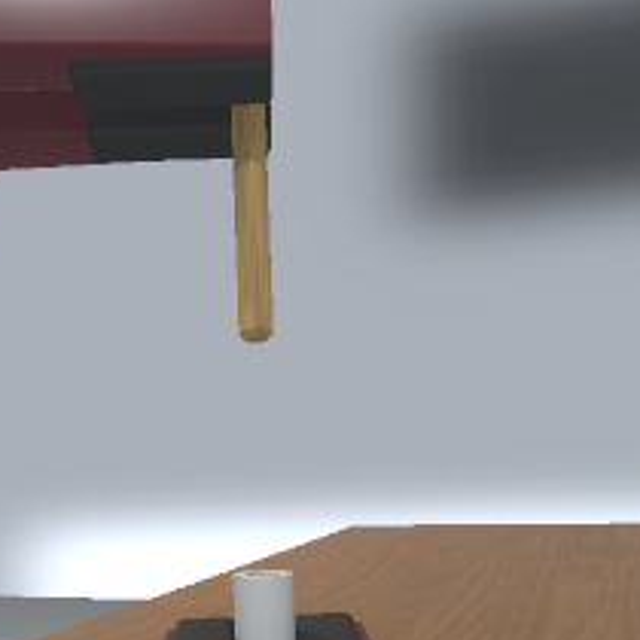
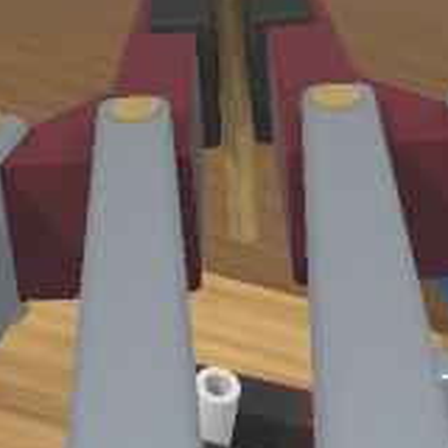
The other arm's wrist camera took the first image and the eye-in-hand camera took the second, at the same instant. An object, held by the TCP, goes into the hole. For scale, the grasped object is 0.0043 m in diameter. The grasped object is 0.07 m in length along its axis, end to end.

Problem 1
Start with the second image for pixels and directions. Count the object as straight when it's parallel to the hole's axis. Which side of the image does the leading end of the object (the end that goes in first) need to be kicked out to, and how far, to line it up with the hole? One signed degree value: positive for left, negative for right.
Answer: 12.1°
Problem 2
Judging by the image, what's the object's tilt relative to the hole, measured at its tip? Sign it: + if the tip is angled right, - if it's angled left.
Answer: 12.1°
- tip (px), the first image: [256, 339]
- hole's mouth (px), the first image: [263, 573]
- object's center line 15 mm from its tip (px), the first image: [252, 221]
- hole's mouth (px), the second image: [217, 384]
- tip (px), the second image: [244, 238]
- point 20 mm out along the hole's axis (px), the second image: [235, 285]
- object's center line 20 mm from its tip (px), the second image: [236, 125]
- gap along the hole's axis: 29 mm
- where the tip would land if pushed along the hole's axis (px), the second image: [217, 384]
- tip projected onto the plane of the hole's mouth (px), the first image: [263, 573]
